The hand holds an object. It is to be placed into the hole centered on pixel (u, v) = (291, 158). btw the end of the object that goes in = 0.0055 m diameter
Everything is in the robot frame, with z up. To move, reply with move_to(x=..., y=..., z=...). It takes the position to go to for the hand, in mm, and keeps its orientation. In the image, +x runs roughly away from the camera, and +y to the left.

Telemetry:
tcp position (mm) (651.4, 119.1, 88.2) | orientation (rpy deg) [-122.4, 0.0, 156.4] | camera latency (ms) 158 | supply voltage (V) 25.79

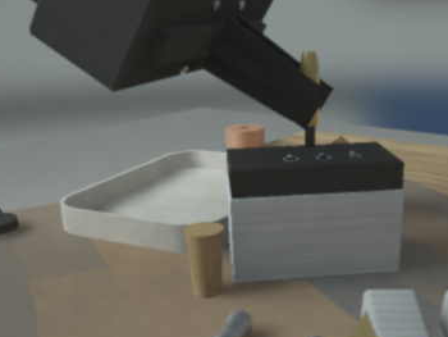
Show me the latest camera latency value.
158 ms
